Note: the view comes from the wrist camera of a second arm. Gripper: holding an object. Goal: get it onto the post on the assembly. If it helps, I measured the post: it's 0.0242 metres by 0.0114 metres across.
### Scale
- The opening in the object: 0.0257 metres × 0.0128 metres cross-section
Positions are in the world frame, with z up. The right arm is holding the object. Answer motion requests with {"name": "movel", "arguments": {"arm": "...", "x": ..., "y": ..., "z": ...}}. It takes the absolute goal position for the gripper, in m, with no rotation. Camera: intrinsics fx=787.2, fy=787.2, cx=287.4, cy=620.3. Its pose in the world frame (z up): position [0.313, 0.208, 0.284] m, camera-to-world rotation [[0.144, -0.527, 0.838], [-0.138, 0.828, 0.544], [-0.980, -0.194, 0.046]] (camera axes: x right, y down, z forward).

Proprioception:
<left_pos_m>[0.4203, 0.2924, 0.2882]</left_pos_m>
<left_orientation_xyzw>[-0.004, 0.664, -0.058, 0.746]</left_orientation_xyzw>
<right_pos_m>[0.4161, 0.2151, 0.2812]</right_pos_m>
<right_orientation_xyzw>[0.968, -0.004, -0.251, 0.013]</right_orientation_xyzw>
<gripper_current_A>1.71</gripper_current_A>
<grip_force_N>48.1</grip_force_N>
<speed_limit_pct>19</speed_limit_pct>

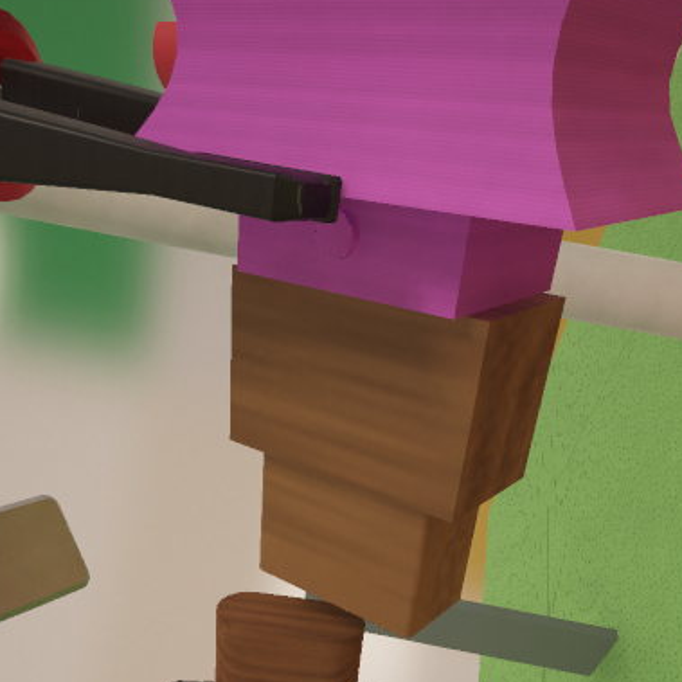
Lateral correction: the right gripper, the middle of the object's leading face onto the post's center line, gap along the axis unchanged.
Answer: {"name": "movel", "arguments": {"arm": "right", "x": 0.4159, "y": 0.2159, "z": 0.2913}}

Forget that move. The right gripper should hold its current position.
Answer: {"name": "movel", "arguments": {"arm": "right", "x": 0.4161, "y": 0.2151, "z": 0.2812}}
